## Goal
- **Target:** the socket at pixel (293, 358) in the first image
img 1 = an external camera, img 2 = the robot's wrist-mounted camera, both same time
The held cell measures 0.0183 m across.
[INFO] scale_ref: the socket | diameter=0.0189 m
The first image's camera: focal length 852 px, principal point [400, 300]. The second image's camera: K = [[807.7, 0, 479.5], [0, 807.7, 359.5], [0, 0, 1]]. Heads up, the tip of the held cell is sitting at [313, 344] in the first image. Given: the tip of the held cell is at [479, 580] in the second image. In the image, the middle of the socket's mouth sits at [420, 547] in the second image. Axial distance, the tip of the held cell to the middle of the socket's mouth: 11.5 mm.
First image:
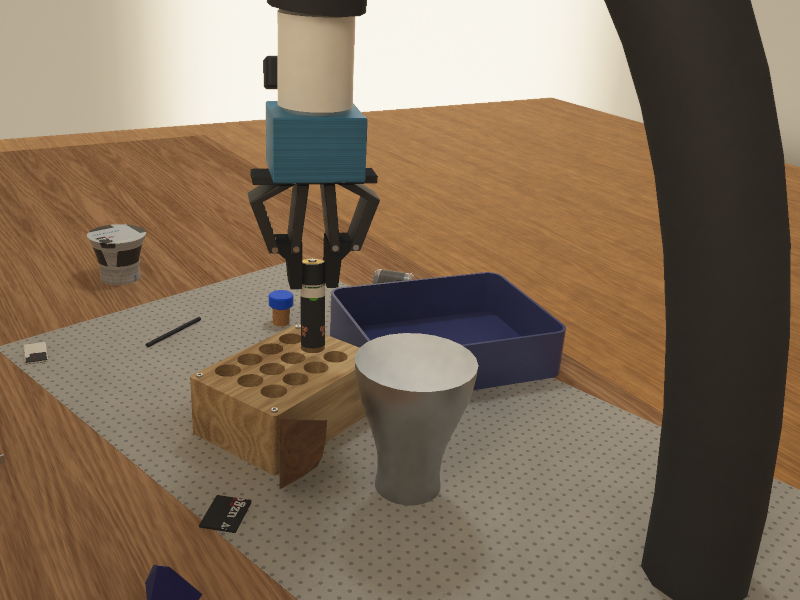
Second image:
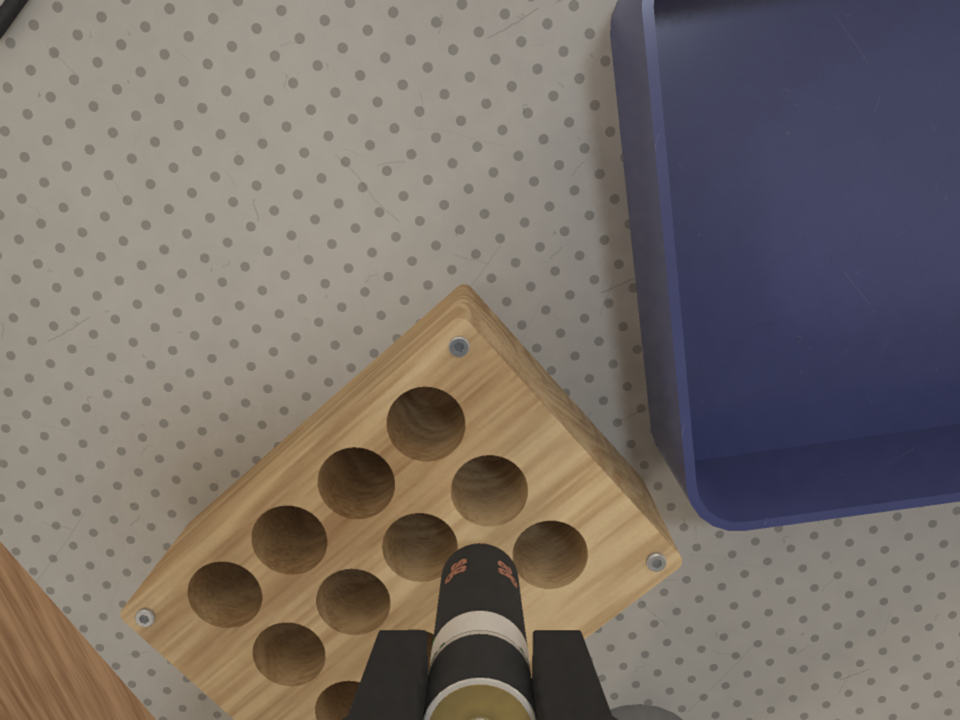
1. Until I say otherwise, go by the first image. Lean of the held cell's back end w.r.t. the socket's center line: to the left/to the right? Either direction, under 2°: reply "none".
none
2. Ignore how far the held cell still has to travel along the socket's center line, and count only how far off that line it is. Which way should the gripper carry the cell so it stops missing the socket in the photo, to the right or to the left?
It should carry it to the left.
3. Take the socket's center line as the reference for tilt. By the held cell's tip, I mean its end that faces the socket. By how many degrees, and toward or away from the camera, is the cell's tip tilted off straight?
9 degrees, toward the camera.
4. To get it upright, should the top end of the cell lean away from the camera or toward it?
toward
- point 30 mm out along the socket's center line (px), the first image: [293, 322]
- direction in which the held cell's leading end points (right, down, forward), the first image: [-0.02, 0.96, 0.26]
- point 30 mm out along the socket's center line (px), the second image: [410, 615]
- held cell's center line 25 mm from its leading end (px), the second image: [479, 625]
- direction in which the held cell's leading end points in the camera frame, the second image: [0.00, -0.10, 1.00]
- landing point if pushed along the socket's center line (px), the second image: [479, 556]
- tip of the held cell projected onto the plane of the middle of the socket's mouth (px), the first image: [312, 358]
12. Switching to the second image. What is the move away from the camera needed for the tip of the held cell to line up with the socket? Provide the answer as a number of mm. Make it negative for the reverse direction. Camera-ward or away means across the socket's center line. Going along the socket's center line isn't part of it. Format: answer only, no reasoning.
-1.2
